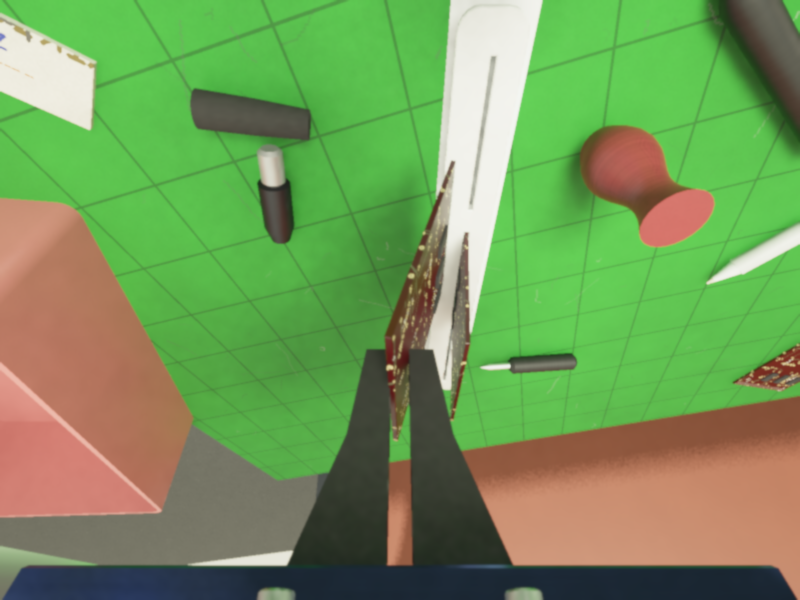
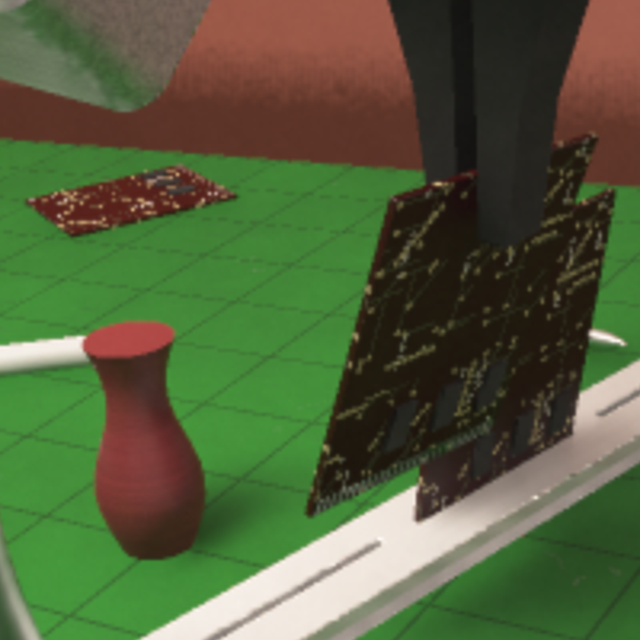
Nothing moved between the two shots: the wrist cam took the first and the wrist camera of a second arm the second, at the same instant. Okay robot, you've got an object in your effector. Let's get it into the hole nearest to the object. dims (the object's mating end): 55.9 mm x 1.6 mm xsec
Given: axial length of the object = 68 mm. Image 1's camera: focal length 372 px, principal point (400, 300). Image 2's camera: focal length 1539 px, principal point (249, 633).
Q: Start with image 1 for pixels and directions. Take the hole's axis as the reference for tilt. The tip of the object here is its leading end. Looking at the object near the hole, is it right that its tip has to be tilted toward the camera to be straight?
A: No

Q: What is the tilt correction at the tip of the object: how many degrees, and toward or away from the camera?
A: 3° away from the camera

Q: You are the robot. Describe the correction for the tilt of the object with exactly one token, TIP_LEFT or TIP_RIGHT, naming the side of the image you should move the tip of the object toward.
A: TIP_LEFT

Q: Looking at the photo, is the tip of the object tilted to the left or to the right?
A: To the right.

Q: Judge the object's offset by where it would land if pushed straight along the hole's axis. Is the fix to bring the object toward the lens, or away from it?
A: Toward the lens, 19.6 mm.

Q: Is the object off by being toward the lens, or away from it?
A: Away from the lens, 19.6 mm.

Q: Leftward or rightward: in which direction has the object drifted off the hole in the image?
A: Leftward

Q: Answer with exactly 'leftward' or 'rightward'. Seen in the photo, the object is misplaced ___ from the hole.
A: leftward

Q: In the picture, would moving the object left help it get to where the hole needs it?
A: No
